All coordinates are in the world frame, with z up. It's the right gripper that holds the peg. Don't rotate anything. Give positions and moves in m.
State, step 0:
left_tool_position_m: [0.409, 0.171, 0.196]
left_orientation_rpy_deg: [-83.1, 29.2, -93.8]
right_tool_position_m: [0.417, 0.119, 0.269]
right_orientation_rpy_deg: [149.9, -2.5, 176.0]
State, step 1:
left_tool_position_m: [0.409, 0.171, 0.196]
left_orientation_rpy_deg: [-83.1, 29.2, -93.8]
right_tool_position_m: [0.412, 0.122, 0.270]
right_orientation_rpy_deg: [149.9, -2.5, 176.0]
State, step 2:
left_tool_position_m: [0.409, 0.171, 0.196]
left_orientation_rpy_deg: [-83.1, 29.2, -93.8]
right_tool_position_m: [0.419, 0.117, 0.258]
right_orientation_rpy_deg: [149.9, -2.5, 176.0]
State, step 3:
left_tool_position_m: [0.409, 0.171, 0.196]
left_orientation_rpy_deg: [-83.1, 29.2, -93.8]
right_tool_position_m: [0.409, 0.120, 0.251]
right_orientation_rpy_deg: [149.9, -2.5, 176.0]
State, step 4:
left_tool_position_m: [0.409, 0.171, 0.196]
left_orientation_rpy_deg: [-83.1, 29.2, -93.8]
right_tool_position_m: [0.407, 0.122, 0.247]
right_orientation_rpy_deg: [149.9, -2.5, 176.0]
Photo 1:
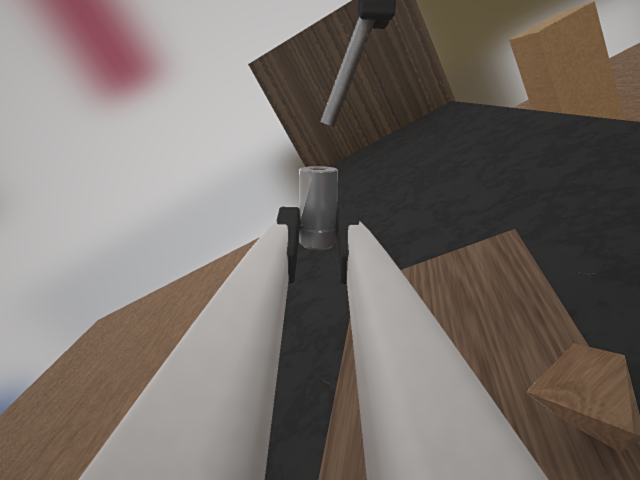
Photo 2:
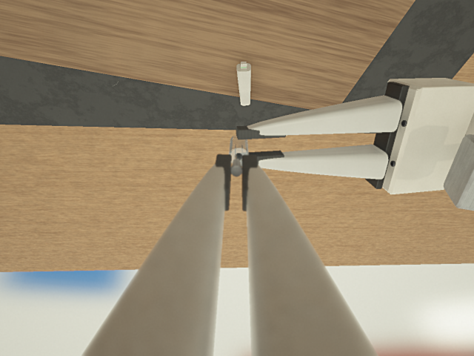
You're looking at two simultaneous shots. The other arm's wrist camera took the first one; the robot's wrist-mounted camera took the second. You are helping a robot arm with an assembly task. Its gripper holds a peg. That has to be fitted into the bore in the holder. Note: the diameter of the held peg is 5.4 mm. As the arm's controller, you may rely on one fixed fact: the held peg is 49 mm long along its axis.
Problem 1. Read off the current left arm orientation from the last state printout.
[-83.1, 29.2, -93.8]
